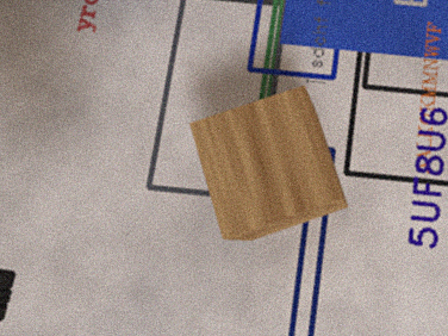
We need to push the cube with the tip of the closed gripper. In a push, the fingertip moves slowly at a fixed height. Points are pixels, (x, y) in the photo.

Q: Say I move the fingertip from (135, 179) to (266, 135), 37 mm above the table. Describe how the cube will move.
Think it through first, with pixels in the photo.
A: In the photo, it goes mostly right.
The center of mass is at (275, 168).
The push's line passes above the center of mass.
Pushing right, above the center of mass, turns it clockwise.
Answer: It slides, and turns clockwise by about 35° (seen from above).
